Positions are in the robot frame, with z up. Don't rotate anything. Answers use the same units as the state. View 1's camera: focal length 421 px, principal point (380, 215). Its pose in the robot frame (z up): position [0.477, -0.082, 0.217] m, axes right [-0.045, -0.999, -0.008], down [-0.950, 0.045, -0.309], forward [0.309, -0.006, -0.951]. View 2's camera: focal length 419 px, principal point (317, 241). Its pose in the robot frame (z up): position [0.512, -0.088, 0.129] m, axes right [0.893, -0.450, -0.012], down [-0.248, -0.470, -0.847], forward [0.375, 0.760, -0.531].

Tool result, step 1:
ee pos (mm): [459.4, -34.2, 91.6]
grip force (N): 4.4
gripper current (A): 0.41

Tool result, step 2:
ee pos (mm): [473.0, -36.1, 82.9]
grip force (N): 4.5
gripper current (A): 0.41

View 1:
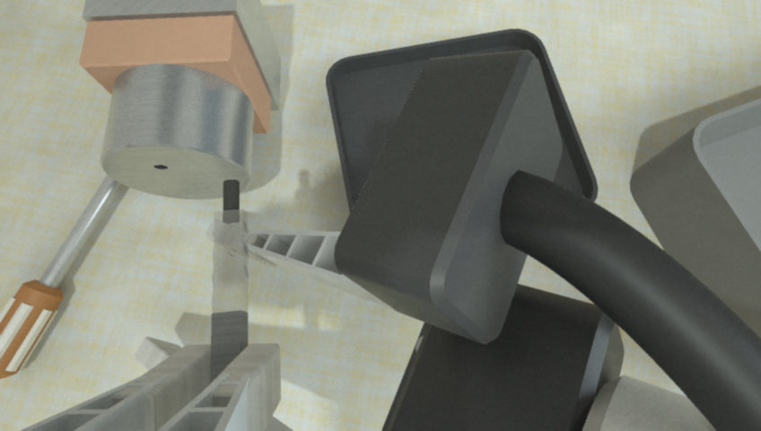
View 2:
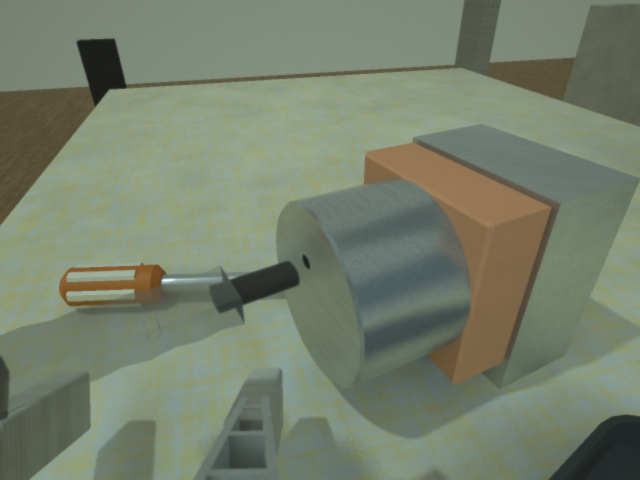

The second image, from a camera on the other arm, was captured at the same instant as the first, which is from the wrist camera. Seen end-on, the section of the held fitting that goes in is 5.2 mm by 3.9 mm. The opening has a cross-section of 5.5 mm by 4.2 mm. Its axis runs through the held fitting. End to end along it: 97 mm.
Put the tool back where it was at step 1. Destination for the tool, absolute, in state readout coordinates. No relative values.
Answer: [459.4, -34.2, 91.6]
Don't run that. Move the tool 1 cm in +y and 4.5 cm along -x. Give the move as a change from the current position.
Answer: [-45.0, 10.0, 0.0]
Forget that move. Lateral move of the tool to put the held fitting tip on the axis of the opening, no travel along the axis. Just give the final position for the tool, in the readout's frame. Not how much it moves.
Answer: [473.0, 5.5, 52.6]
